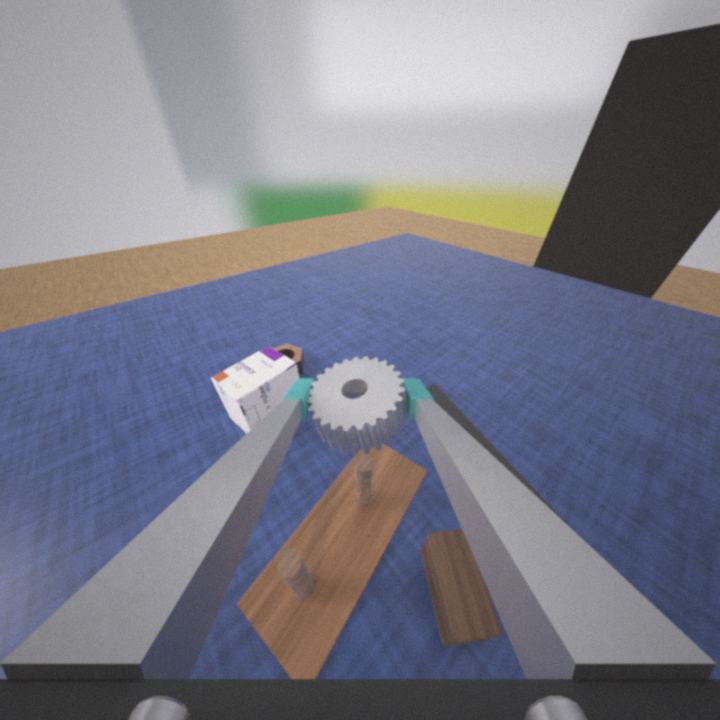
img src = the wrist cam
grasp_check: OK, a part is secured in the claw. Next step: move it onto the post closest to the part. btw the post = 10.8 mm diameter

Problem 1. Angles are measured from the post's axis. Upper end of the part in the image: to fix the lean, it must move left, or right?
right
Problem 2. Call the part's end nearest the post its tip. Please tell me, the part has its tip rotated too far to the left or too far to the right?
Too far to the right.
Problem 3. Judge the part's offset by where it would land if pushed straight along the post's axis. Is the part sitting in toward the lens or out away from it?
in
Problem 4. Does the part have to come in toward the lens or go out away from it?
out
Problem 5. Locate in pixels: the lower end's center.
(361, 413)
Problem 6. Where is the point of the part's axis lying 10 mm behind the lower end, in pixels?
(357, 398)
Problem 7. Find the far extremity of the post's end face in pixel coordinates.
(364, 454)
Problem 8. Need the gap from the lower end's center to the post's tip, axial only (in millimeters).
50.3
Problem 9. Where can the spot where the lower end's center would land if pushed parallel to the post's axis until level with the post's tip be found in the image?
(360, 467)
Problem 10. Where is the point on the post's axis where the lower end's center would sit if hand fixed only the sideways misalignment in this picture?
(365, 407)
